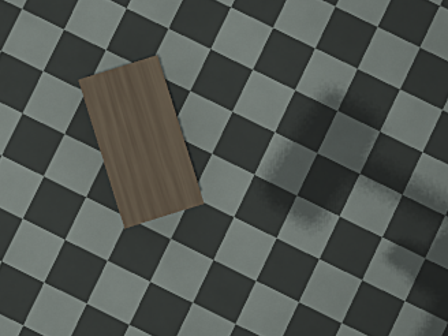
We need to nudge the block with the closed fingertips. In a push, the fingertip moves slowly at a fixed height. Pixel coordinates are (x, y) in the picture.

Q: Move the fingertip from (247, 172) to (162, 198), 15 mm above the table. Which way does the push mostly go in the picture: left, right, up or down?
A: left

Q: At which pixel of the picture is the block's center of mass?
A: (139, 141)

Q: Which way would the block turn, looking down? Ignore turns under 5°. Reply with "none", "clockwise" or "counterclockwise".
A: clockwise
